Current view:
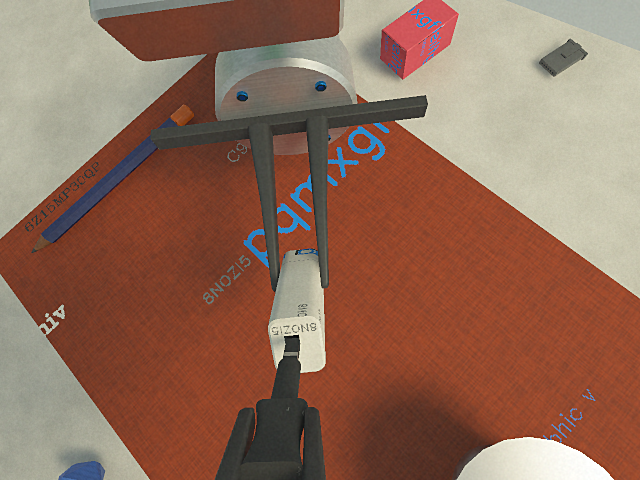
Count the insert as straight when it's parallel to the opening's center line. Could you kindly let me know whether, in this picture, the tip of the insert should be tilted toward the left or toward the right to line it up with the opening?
The tip should be tilted toward the left.
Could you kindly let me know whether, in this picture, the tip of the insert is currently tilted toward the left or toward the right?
The tip is tilted toward the right.
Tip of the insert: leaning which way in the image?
Right
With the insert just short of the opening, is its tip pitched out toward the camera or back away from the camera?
Back away from the camera
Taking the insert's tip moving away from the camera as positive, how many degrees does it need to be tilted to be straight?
-7°
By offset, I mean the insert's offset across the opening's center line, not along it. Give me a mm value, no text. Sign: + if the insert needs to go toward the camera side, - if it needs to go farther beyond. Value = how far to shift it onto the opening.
-2
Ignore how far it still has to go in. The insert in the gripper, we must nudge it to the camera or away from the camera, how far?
Away from the camera, 2 mm.
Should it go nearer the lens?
No
